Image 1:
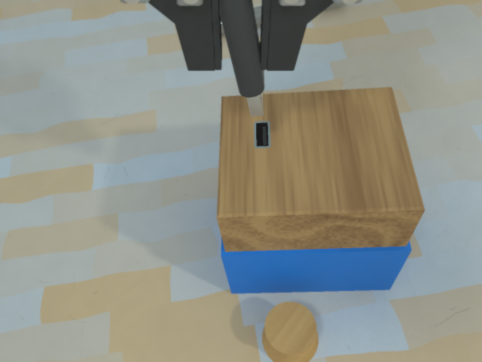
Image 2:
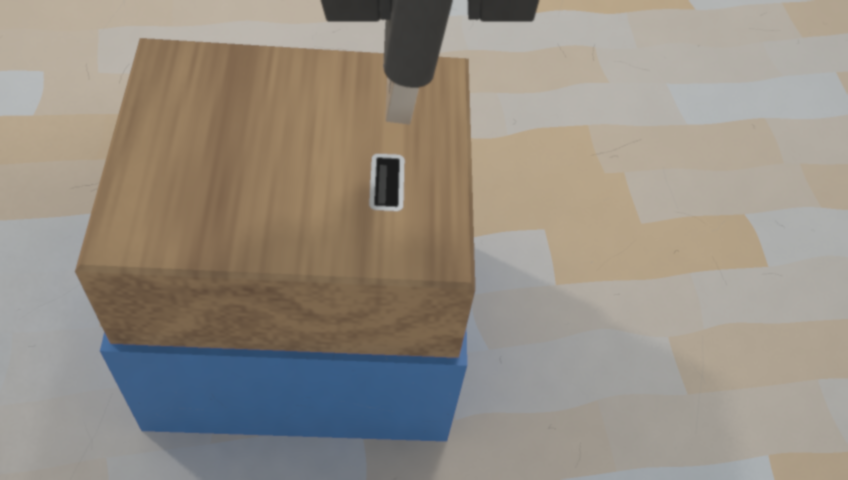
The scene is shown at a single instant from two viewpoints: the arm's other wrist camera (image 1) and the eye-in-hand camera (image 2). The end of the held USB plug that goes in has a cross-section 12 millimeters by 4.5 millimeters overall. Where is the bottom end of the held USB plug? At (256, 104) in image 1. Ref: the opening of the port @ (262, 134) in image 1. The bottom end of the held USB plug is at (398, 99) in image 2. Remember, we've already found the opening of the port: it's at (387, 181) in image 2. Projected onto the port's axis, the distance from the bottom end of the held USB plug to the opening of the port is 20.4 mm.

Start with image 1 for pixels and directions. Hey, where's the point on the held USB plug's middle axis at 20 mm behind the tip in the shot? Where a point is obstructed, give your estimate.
(247, 60)
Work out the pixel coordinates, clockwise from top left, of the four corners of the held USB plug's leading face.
(250, 92), (262, 91), (263, 115), (250, 117)
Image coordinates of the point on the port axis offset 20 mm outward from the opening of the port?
(259, 98)
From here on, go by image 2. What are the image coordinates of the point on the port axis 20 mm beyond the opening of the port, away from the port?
(391, 113)
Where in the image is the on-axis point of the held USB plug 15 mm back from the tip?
(411, 37)
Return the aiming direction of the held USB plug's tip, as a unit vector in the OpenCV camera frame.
[-0.18, 0.55, 0.81]
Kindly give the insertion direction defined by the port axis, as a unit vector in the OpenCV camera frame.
[-0.08, 0.56, 0.82]
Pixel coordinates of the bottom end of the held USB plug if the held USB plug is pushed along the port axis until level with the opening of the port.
(393, 169)
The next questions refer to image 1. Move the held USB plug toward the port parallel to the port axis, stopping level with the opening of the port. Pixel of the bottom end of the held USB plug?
(259, 140)
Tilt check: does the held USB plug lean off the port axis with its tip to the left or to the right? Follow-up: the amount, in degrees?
6 deg right
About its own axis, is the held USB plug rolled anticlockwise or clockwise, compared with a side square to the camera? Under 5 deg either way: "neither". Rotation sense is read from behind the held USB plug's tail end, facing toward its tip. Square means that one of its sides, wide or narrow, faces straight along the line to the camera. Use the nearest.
clockwise
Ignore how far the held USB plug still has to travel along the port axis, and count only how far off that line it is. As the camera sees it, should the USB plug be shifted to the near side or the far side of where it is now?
the far side
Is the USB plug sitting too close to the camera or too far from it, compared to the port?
Too close
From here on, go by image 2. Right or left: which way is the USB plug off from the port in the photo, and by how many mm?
Right, 1.0 mm
